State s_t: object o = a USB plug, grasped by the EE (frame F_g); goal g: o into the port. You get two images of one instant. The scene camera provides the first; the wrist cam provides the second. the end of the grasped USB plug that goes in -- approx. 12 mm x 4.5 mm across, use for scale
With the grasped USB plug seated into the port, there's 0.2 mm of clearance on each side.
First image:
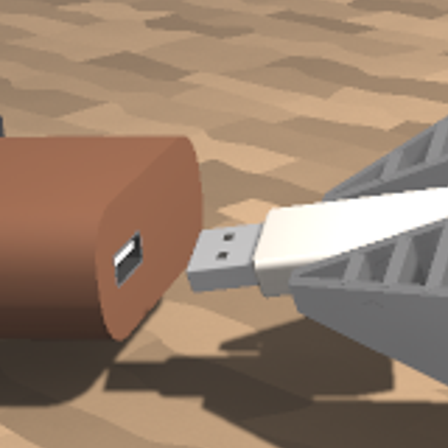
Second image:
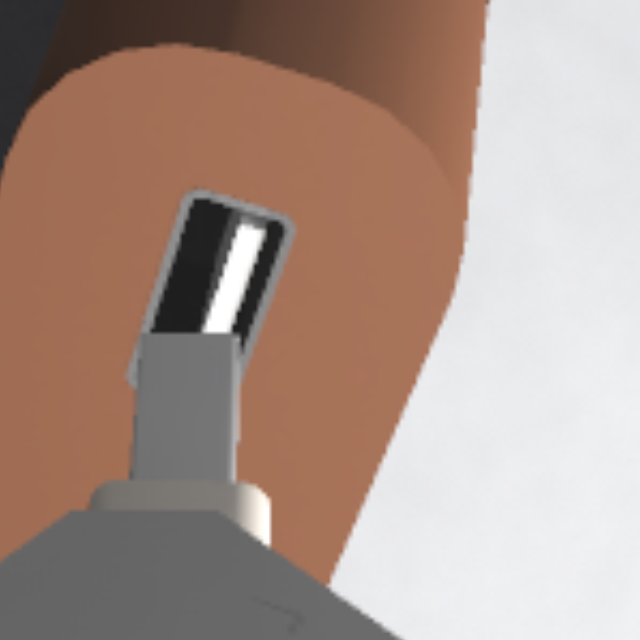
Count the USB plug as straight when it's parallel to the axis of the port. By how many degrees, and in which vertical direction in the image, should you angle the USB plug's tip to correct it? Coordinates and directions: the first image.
7° up
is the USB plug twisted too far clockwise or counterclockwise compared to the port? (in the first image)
counterclockwise
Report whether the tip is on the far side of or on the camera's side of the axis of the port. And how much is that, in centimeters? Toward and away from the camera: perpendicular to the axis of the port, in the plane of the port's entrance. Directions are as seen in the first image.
0.20 cm to the camera's side
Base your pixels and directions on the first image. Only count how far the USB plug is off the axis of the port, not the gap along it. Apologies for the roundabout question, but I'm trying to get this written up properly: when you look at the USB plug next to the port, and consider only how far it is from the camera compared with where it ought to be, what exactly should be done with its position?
Move it farther from the camera
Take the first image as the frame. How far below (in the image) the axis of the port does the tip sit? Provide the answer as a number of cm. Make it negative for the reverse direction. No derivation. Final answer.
0.04
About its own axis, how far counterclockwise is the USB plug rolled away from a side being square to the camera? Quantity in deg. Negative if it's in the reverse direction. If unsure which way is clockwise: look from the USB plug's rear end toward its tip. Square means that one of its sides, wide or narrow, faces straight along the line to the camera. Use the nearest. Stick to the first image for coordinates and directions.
33
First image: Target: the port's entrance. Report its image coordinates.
x=128, y=258
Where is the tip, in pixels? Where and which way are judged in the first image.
x=196, y=261
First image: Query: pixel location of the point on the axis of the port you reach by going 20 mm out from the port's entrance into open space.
x=243, y=259
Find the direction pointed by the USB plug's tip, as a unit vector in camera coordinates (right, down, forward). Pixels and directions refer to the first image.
[-0.97, 0.11, 0.21]
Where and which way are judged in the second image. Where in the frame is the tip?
x=189, y=429
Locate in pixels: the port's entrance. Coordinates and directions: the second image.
x=208, y=305
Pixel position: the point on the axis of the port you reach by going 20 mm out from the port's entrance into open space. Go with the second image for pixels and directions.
x=148, y=563
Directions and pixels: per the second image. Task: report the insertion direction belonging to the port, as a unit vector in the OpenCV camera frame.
[0.16, -0.65, 0.74]
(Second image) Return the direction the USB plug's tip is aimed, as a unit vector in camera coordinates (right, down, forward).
[0.05, -0.69, 0.72]
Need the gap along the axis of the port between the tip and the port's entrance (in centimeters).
1.26
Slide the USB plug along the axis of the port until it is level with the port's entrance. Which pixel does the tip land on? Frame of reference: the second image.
x=224, y=276
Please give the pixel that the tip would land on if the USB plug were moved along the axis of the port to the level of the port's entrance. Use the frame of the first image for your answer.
x=124, y=261
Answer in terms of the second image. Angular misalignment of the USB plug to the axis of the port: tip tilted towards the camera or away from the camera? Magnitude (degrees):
2 degrees towards
